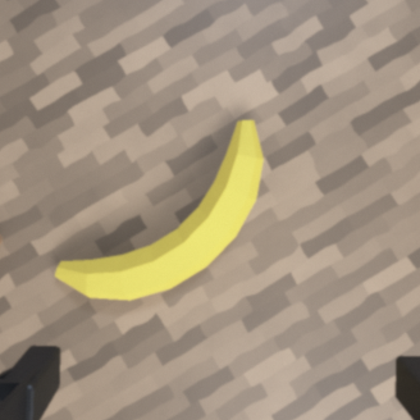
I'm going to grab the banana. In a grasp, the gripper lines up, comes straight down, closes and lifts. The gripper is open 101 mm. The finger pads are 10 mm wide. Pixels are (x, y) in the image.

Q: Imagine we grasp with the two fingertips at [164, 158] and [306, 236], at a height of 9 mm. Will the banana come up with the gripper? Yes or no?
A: Yes
